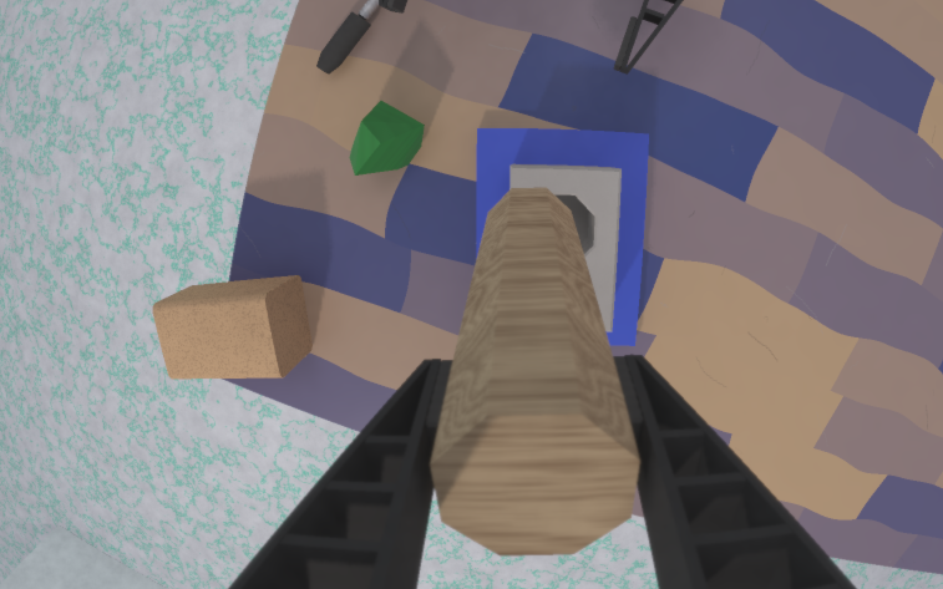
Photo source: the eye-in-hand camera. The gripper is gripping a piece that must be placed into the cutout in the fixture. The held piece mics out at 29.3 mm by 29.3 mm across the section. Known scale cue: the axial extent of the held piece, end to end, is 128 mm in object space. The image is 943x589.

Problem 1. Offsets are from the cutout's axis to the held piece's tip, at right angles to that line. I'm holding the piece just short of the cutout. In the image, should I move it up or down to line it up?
down
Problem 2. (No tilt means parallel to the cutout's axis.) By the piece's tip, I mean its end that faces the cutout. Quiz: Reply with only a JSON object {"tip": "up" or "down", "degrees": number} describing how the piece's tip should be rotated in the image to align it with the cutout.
{"tip": "down", "degrees": 9.3}
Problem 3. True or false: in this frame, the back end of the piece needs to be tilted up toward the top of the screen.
True
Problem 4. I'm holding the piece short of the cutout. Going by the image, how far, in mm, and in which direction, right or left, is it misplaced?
12.1 mm, left
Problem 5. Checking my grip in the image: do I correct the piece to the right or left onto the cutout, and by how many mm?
Right, 12.1 mm
